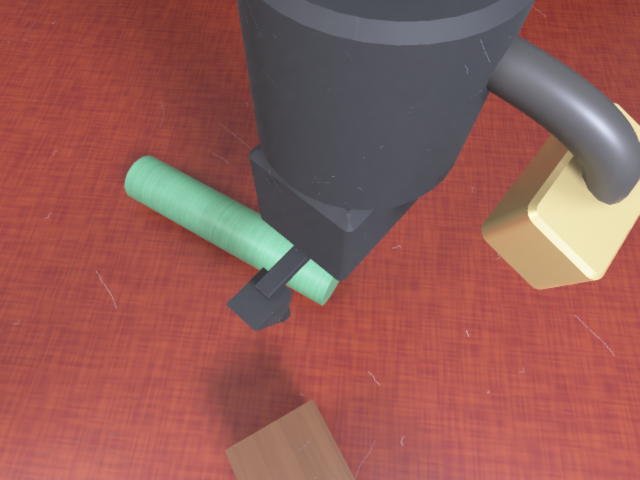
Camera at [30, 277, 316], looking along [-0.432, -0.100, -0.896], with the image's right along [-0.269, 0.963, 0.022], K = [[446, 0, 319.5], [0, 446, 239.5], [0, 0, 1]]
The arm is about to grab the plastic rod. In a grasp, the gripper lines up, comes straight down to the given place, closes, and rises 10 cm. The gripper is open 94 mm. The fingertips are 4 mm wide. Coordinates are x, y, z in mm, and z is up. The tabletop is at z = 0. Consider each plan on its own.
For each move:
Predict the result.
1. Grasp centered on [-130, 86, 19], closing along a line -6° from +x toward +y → The fingers miss it, and close on air.
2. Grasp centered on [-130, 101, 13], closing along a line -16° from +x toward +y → It's held firmly, and lifts cleanly.
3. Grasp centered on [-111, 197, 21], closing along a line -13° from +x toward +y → It's held firmly, and lifts cleanly.
